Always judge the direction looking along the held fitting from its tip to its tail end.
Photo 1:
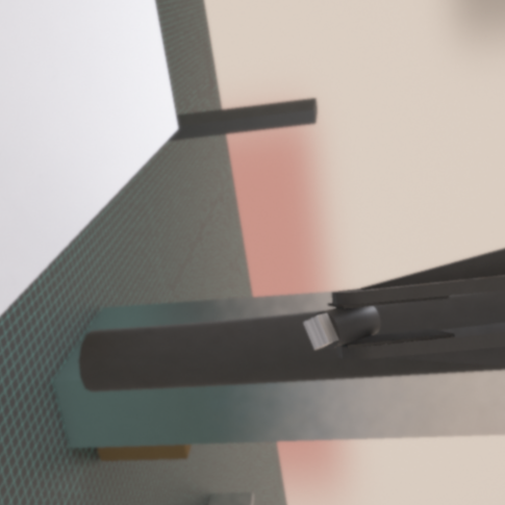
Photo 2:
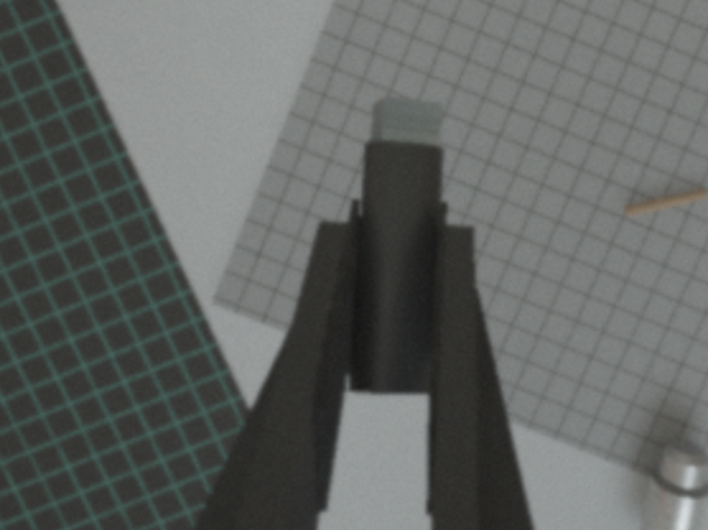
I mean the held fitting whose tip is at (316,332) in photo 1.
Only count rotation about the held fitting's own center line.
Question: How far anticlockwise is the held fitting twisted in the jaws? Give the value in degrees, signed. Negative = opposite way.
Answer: 21.0

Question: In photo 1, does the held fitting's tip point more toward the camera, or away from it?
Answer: Toward

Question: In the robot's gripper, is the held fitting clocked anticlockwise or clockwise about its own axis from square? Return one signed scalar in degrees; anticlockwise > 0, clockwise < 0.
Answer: 21.0
